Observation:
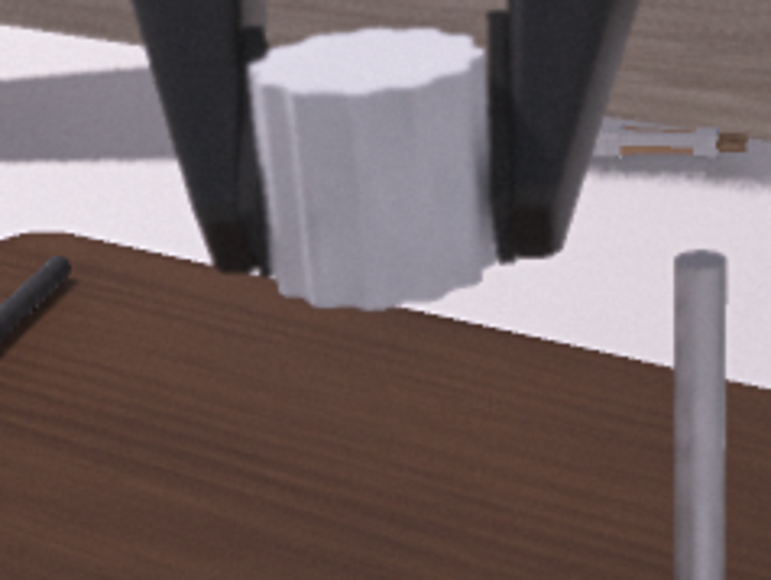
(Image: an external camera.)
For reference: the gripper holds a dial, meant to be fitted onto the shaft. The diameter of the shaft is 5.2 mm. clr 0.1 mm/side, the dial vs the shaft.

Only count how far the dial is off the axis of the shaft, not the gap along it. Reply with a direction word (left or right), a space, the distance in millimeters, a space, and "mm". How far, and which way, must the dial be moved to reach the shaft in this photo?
right 31 mm
